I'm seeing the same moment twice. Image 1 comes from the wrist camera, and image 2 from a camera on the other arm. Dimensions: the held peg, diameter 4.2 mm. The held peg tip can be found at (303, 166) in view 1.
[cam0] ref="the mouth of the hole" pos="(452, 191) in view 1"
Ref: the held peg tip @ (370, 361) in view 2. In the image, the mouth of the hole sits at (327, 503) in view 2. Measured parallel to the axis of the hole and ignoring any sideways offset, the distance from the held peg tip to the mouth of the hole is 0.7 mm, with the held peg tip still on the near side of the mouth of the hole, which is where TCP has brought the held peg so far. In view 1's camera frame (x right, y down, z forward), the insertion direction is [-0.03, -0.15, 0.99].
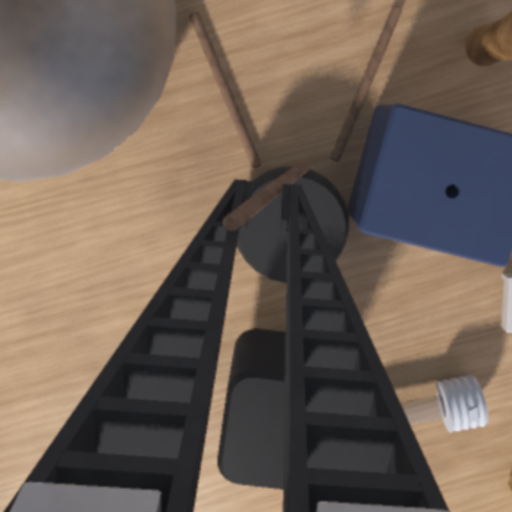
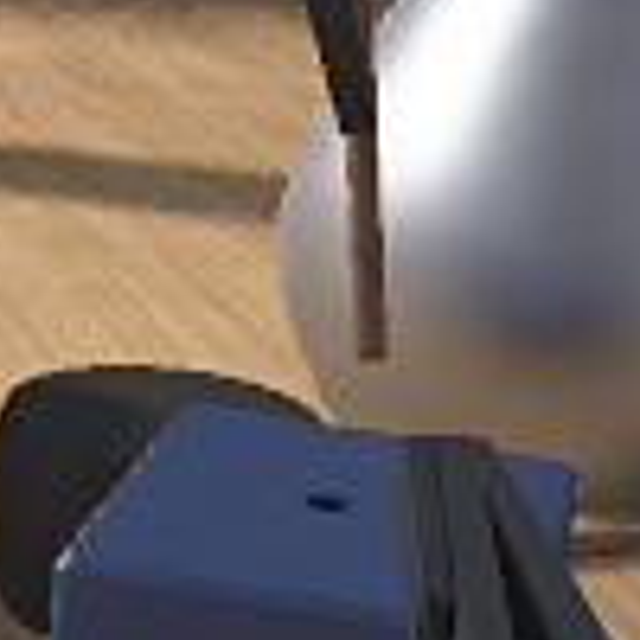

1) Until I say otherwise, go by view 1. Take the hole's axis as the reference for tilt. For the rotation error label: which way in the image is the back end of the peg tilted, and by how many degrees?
Left, 18.6°
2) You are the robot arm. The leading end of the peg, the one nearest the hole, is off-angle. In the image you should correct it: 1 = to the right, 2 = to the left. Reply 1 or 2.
2
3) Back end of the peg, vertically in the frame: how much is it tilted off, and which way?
6.7°, down
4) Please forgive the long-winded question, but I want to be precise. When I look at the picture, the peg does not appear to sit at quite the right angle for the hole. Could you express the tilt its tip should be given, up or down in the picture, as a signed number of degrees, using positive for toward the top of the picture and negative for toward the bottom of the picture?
-6.7°
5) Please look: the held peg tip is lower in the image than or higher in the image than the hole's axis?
Higher
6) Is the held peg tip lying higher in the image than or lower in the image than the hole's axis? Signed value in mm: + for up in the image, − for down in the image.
9.2
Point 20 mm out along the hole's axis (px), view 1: (472, 200)
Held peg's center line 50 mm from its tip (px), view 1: (253, 205)
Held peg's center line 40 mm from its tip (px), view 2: (358, 47)
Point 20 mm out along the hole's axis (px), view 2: (348, 323)
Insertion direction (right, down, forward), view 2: [-0.10, 0.94, 0.32]
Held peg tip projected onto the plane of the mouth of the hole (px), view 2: (370, 366)
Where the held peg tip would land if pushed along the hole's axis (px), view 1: (303, 166)
